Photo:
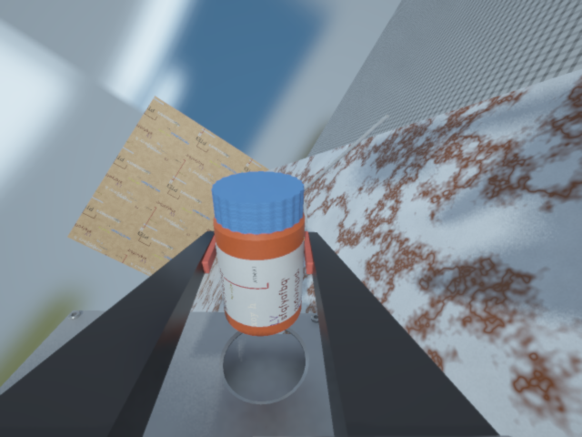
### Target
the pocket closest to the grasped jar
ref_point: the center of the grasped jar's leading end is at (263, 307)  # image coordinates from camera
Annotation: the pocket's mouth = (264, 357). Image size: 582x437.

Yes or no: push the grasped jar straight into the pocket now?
Yes. It's lined up and straight, so slide it straight in.
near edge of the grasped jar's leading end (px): (264, 335)
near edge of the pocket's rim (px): (266, 400)
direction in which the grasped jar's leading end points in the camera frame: [-0.01, 0.90, 0.44]
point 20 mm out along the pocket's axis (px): (263, 331)
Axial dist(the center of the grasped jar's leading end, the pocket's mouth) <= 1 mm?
no
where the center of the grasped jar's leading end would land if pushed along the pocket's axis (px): (265, 357)
